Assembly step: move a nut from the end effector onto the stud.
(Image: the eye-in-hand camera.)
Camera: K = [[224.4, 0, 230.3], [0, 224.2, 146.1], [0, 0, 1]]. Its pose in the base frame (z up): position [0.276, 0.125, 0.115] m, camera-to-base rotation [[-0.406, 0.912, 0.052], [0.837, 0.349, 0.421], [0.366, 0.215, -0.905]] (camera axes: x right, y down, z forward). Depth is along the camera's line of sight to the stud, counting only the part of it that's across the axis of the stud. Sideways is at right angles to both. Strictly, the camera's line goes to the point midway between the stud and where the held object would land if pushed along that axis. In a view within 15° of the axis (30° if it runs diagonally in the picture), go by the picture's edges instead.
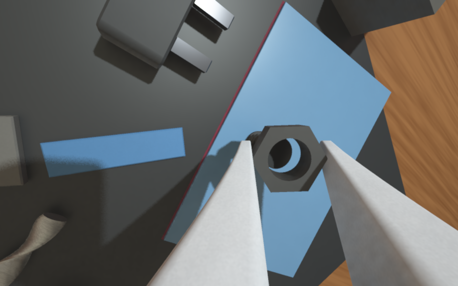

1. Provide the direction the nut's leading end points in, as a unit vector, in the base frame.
[-0.07, 0.37, -0.93]
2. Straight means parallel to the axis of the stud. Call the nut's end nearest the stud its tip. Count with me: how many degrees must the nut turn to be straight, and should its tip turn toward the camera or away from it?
17 degrees, toward the camera.
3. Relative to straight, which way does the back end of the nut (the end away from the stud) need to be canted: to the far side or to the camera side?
Far side
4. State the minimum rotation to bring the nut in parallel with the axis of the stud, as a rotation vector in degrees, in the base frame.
[-17, -5, 0]
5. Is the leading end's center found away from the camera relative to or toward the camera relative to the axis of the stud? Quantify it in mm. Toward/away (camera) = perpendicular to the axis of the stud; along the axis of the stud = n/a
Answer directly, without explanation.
1 mm toward
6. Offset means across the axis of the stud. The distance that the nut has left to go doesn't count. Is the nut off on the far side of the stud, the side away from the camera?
No
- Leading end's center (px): [281, 153]
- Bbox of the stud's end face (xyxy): [264, 138, 291, 168]
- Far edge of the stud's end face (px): [290, 158]
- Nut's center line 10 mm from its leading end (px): [287, 158]
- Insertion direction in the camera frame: [-0.30, -0.18, 0.94]
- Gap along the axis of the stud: 4 mm
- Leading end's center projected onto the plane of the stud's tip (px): [276, 151]
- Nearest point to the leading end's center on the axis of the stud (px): [283, 155]
